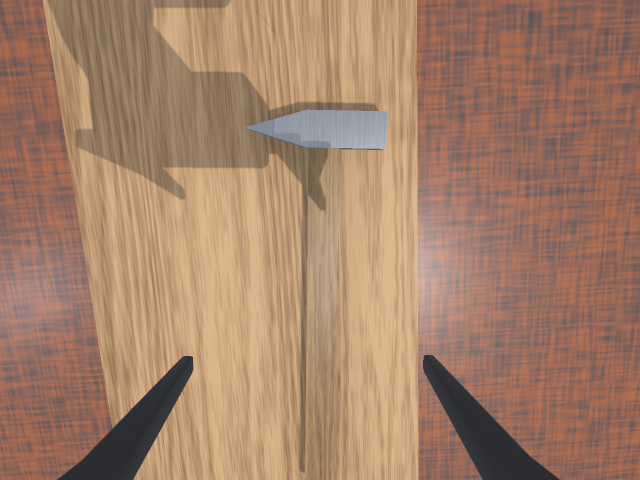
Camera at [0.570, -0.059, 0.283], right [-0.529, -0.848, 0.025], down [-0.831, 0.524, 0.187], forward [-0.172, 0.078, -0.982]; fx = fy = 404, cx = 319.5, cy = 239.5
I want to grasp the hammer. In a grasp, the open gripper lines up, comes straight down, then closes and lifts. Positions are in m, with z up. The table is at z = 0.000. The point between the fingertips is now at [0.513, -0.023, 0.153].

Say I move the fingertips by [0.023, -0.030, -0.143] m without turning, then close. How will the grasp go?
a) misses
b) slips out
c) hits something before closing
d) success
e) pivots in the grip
d

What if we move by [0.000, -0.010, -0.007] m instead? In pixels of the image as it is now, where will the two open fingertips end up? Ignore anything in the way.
[222, 339] and [441, 338]

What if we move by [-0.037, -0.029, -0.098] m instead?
[315, 306] and [449, 306]

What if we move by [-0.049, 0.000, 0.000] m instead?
[271, 467] and [486, 464]

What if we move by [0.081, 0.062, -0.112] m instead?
[81, 217] and [216, 218]
